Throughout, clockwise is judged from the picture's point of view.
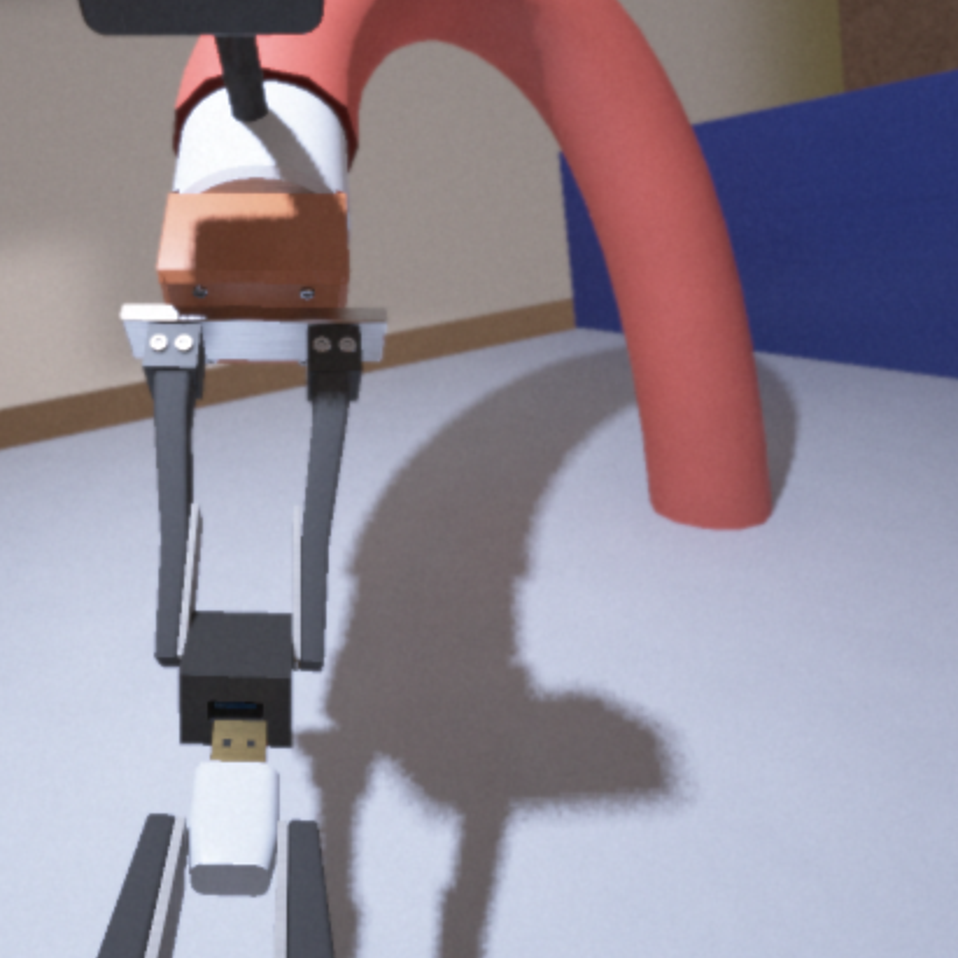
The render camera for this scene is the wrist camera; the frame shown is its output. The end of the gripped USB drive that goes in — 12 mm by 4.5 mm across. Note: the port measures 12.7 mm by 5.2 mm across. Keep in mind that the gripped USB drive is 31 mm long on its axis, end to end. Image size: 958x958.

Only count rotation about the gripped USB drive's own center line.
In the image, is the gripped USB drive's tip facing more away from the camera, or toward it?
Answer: Away
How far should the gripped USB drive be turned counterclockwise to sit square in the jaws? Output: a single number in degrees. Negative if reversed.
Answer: 0.2
